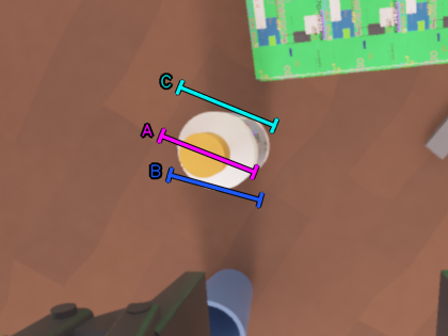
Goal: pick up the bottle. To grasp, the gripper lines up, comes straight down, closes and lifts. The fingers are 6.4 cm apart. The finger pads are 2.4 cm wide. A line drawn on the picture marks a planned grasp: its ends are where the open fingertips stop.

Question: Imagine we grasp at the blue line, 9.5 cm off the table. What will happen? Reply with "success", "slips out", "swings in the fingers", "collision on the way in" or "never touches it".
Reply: slips out
